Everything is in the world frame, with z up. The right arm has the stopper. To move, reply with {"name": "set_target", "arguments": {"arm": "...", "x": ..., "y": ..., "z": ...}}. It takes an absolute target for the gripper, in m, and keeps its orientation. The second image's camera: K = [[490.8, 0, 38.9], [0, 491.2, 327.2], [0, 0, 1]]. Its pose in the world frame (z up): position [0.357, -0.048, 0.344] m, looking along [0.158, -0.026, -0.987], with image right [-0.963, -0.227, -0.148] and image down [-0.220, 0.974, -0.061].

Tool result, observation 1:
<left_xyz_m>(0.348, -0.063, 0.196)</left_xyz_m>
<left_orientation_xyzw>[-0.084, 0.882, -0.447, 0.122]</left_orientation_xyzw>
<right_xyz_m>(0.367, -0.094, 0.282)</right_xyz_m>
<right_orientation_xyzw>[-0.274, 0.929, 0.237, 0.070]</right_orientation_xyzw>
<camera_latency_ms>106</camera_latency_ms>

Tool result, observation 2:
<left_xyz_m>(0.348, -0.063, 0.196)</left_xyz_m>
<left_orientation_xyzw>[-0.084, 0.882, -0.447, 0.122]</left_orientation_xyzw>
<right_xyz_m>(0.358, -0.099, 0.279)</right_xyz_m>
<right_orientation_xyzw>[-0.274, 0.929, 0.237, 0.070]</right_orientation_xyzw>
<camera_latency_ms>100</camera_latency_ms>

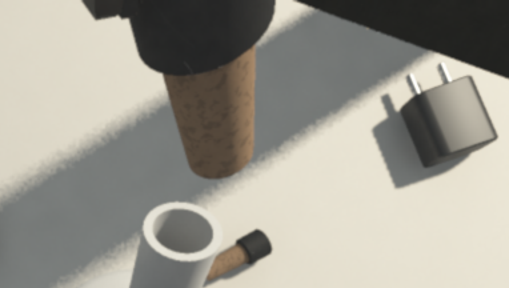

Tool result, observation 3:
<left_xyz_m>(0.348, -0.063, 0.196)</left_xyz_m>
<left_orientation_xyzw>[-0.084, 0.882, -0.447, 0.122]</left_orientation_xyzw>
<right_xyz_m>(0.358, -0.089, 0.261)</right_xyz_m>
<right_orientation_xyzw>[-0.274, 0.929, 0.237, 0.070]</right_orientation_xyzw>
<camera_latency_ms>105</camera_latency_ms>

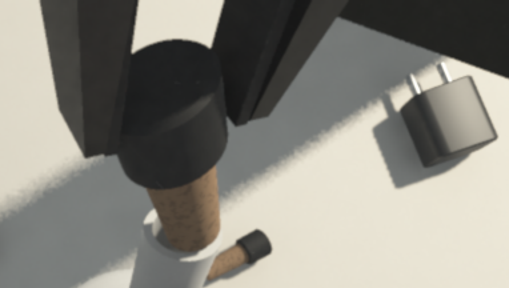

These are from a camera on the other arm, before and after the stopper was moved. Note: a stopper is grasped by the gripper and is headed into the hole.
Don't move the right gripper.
{"name": "set_target", "arguments": {"arm": "right", "x": 0.358, "y": -0.089, "z": 0.261}}

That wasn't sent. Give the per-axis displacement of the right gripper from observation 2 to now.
(0.000, 0.010, -0.018)

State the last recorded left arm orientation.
[-0.084, 0.882, -0.447, 0.122]

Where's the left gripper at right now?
(0.348, -0.063, 0.196)
